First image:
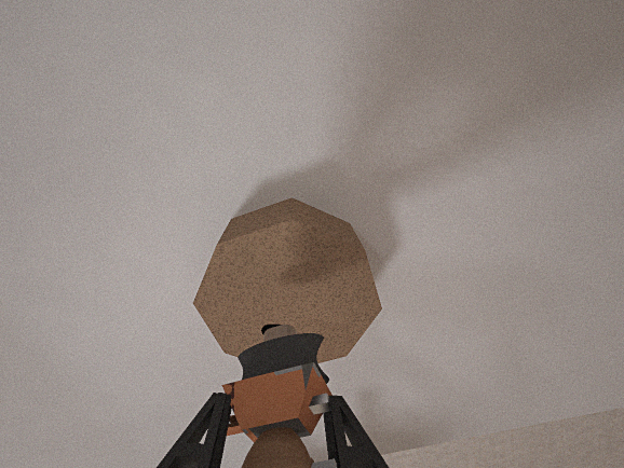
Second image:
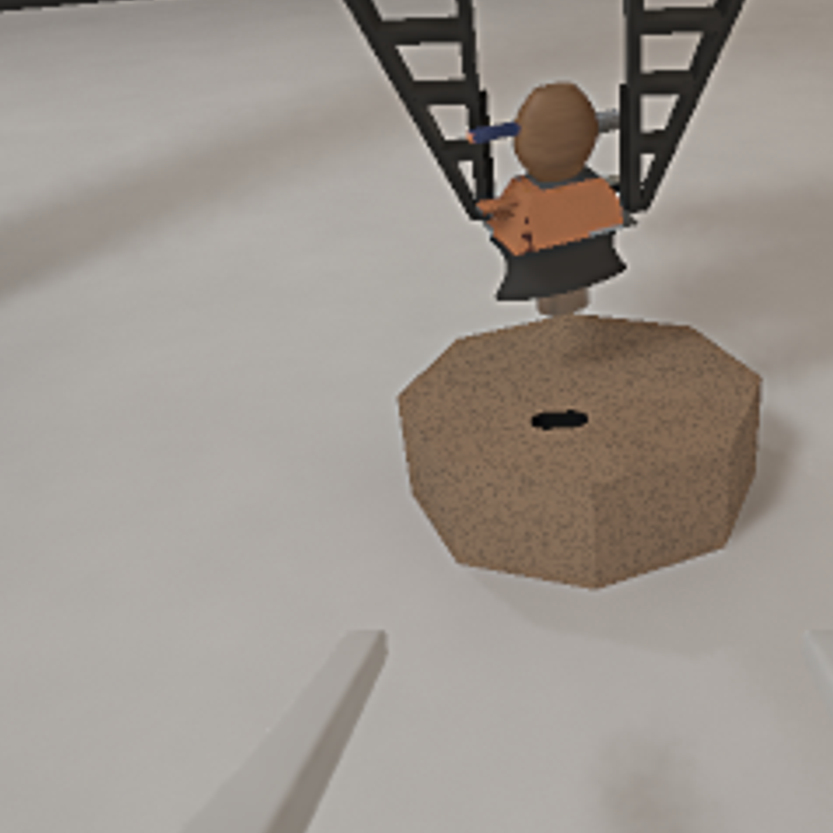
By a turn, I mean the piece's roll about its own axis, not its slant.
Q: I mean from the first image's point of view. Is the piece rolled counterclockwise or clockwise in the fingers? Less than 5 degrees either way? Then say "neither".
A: Counterclockwise
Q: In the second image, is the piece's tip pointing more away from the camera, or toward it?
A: Away
